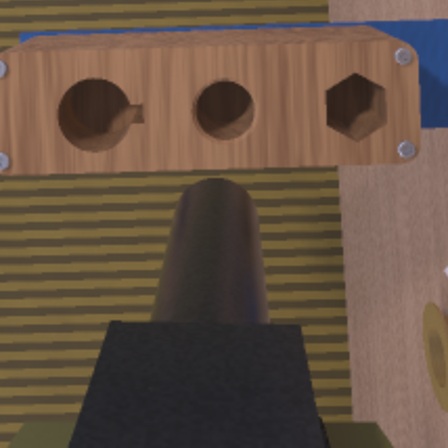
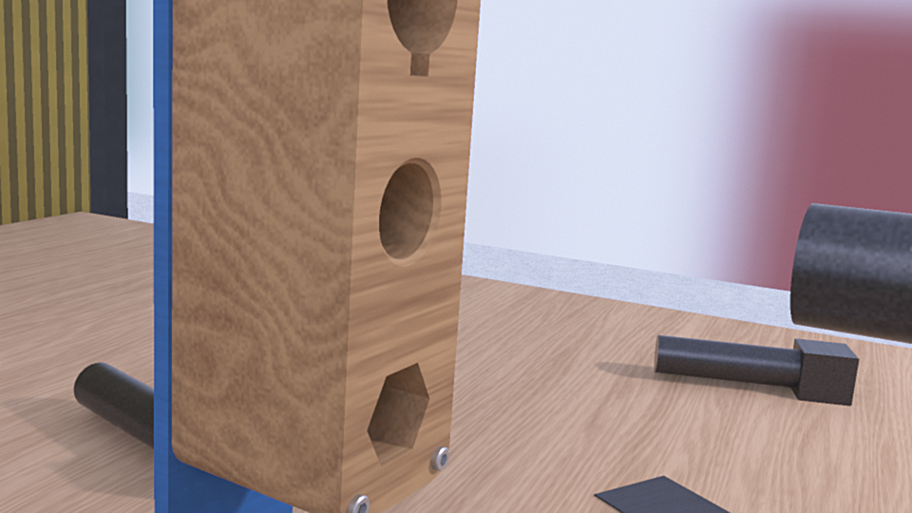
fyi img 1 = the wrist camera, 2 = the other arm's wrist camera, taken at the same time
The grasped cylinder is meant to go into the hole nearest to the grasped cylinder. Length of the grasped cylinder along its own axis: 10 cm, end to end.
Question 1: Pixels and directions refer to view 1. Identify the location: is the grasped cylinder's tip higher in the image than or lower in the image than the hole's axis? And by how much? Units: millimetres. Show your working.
Tip at (215, 220), hole at (225, 111)
Gap along the axis ≈ 84.5 mm
Pushed straight in, it lands at (213, 131)
Its miss has a component of 19.8 px down in the image
Scale that way ≈ 2.77 px/mm
Offset = 19.8 / 2.77 = 7.1 mm
=> Lower, 7.1 mm
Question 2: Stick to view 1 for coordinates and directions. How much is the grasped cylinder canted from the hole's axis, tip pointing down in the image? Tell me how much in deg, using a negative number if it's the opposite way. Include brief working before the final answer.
Tip at (215, 220)
50 mm back along its center line: (209, 328)
If it were straight, that would be at (218, 333)
The difference has a component of 4.3 px up in the image
At about 5.92 px/mm, that's 4.3 / 5.92 = 0.7 mm
Its tail end leans asin(0.7 / 50) = 1° that way, so its tip points down in the image
=> 1
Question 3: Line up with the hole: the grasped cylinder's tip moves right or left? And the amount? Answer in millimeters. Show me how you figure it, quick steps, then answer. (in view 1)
Tip at (215, 220), hole at (225, 111)
Gap along the axis ≈ 84.5 mm
Pushed straight in, it lands at (213, 131)
Its miss has a component of 11.7 px left
Scale that way ≈ 2.77 px/mm
Offset = 11.7 / 2.77 = 4.2 mm
=> Right, 4.2 mm
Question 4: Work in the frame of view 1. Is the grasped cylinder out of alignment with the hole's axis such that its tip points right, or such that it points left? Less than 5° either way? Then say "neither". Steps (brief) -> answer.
Tip at (215, 220)
50 mm back along its center line: (209, 328)
If it were straight, that would be at (218, 333)
The difference has a component of 8.9 px left
At about 5.89 px/mm, that's 8.9 / 5.89 = 1.5 mm
Its tail end leans asin(1.5 / 50) = 2° that way, so its tip points right
=> neither
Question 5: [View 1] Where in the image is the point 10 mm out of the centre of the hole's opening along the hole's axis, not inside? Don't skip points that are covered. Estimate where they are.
(226, 117)
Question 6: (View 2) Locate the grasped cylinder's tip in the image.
(804, 264)
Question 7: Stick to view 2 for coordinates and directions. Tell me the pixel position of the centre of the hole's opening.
(411, 212)
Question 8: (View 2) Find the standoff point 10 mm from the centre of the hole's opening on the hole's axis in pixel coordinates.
(449, 219)
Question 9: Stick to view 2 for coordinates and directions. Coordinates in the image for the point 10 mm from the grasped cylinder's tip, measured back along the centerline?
(868, 272)
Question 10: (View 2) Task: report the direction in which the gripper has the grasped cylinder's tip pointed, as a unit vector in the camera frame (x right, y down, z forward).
[-0.86, -0.14, 0.50]
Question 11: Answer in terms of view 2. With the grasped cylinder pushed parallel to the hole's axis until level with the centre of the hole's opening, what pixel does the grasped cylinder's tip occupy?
(394, 195)
